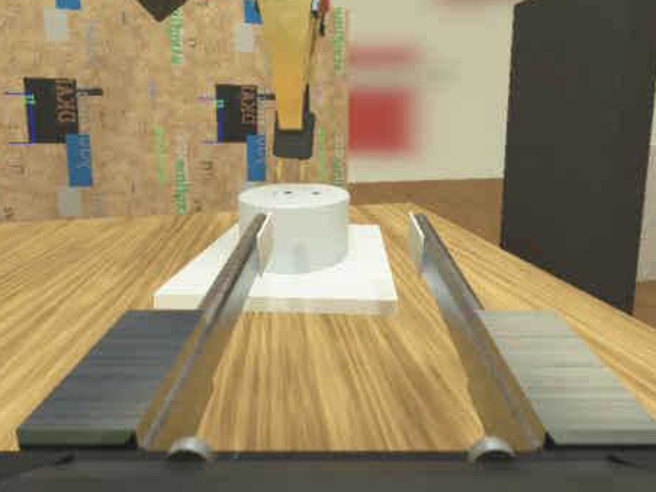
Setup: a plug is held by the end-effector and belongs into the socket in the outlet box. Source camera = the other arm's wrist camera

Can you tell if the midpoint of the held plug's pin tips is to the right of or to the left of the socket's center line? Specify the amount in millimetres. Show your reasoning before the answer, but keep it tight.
Lower end at [290, 179], socket at [301, 193]
Gap along the axis ≈ 1.1 mm
Pushed straight in, it lands at [290, 180]
Its miss has a component of 11.2 px to the left
Scale that way ≈ 1.34 px/mm
Offset = 11.2 / 1.34 = 8.4 mm
Answer: left, 8.4 mm

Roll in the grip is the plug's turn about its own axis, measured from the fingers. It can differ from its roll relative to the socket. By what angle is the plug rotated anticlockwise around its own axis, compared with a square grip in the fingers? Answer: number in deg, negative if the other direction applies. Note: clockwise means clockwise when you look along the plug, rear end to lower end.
-3

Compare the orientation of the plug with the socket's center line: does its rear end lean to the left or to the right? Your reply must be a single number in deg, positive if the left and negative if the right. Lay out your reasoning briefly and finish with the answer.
Lower end at [290, 179]
30 mm back along its center line: [293, 143]
If it were straight, that would be at [290, 143]
The difference has a component of 3.2 px to the right
At about 1.24 px/mm, that's 3.2 / 1.24 = 2.6 mm
Its rear end leans asin(2.6 / 30) = 5° that way, so its lower end points to the left
Answer: -5

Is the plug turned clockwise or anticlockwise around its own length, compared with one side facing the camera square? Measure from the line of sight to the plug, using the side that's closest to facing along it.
clockwise
